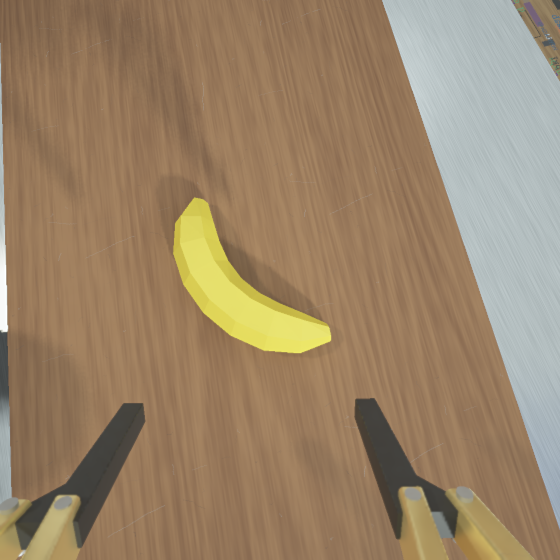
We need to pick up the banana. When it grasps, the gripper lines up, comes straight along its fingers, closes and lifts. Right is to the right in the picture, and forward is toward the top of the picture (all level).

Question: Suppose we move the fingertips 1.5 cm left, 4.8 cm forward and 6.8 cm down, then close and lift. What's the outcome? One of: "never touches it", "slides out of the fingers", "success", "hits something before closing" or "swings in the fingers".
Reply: hits something before closing
